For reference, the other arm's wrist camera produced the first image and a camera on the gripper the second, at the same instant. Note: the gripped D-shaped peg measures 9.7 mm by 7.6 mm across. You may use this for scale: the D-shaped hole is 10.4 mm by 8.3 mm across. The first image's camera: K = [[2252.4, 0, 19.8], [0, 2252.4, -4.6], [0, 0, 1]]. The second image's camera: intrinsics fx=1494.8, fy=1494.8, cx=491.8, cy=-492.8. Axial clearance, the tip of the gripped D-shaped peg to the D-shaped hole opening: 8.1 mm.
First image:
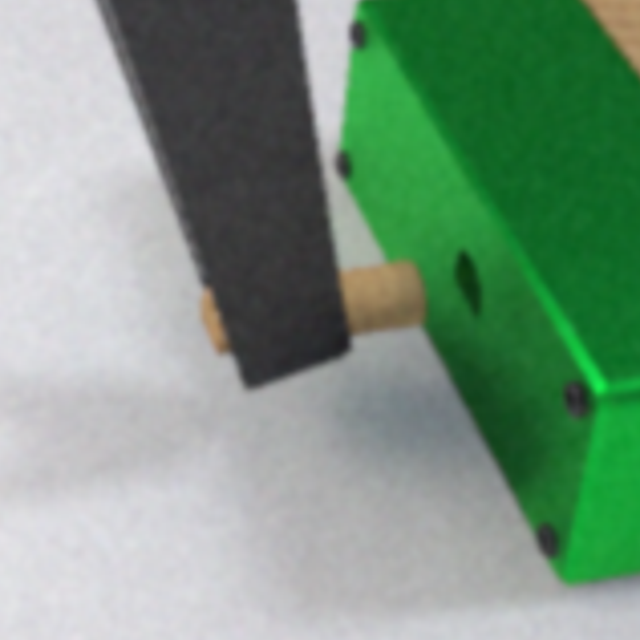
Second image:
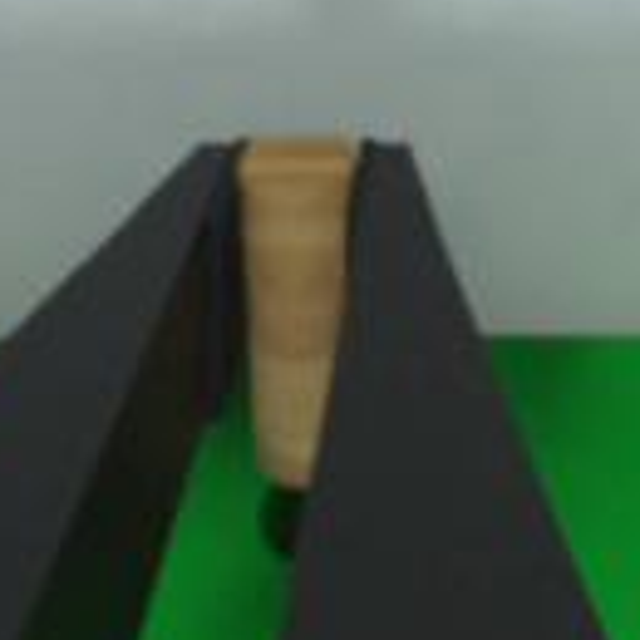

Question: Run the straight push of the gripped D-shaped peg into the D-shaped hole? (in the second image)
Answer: Yes. It's lined up and straight, so guide it straight in.
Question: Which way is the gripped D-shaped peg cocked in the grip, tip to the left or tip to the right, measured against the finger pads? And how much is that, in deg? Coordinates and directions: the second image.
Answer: 0°
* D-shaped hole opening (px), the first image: (467, 284)
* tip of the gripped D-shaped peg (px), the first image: (415, 293)
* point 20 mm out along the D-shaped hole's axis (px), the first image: (337, 303)
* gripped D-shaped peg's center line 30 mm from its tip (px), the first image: (217, 322)
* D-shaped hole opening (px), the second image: (314, 512)
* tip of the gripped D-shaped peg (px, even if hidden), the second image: (309, 442)
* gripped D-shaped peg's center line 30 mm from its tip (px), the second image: (296, 166)
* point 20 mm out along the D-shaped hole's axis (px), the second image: (306, 338)
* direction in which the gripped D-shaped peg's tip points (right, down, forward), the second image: [0.00, 0.96, 0.28]
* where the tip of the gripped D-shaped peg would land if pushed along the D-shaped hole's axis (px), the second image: (312, 511)
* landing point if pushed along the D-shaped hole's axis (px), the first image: (468, 285)
